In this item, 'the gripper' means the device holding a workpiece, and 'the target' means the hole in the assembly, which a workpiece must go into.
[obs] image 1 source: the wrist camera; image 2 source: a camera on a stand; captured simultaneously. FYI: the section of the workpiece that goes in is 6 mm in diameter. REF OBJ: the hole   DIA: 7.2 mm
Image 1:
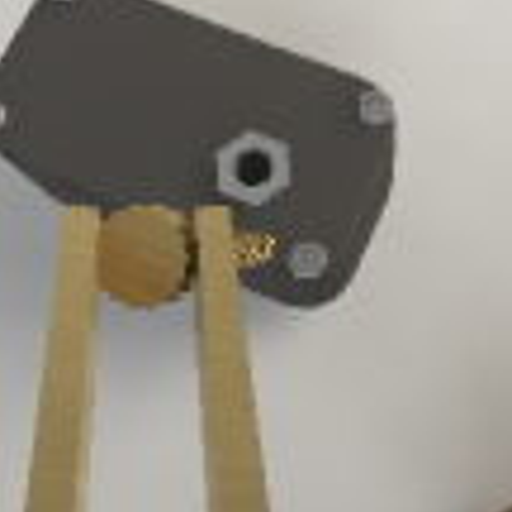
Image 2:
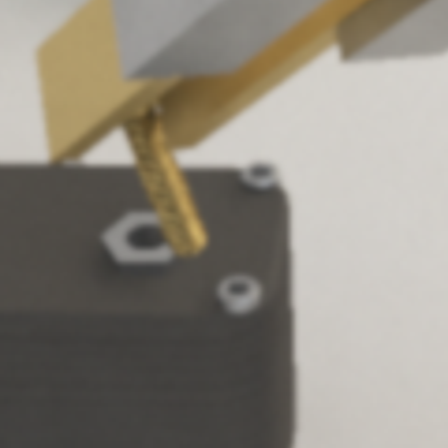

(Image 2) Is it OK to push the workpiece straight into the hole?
No. Swing the workpiece's rear end 12 deg to the right and 15 deg further from the camera, pivoting on its lower end. Move the workpiece 6.2 mm to the left and 15.8 mm further from the camera. Then push it straight in.
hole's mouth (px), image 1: (252, 167)
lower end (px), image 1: (257, 247)
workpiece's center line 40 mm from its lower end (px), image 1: (148, 256)
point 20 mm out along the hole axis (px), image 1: (240, 139)
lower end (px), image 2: (188, 241)
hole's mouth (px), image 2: (147, 237)
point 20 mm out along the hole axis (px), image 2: (141, 132)
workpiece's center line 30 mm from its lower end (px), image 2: (139, 118)
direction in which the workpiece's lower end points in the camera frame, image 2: [0.16, 0.74, 0.65]
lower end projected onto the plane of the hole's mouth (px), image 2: (190, 294)
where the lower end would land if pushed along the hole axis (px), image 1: (263, 257)
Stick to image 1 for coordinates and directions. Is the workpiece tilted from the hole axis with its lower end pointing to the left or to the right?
right
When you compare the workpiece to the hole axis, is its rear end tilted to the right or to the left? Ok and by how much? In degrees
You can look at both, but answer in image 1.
left, 16 deg
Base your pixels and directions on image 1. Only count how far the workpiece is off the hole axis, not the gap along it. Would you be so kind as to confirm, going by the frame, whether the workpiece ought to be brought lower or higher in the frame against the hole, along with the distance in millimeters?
Higher, 16.9 mm
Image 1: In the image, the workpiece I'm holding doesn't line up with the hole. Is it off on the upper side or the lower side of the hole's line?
lower
